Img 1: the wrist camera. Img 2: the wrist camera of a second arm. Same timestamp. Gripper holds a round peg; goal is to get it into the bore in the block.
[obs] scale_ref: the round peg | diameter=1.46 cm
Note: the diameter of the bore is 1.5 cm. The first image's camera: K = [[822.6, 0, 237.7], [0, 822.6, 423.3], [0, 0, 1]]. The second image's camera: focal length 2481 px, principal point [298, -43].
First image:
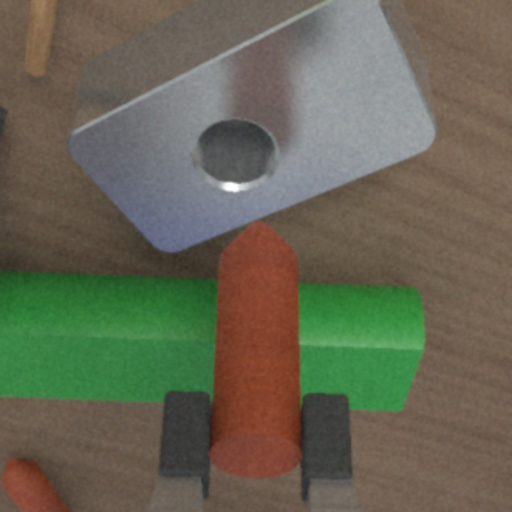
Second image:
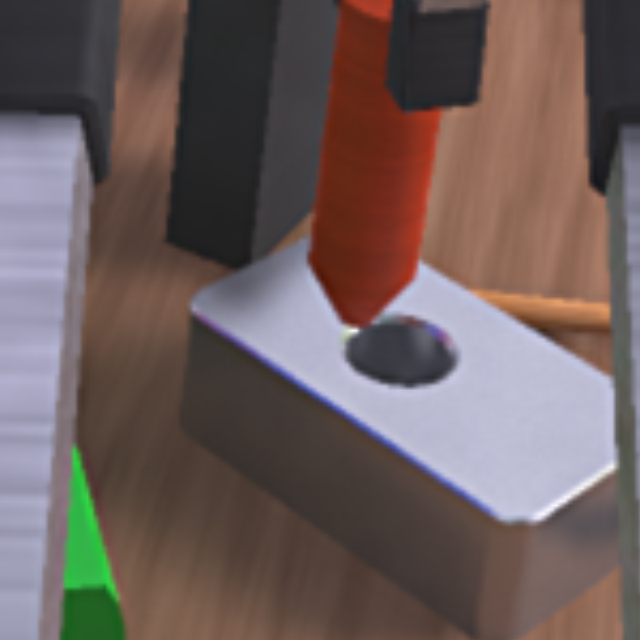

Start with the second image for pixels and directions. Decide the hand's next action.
Shift the round peg 6.6 mm to the right and 8.0 mm further from the camera. Then slide it straight in.
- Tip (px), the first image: [259, 230]
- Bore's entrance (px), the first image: [235, 156]
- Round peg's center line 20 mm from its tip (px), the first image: [257, 311]
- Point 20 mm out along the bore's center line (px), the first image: [232, 233]
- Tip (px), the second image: [354, 318]
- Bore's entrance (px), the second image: [399, 349]
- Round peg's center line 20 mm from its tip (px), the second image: [372, 193]
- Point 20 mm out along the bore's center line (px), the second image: [417, 229]
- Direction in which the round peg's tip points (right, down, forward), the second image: [-0.10, 0.88, 0.46]
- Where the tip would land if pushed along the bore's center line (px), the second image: [346, 376]
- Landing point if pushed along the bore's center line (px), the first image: [259, 194]
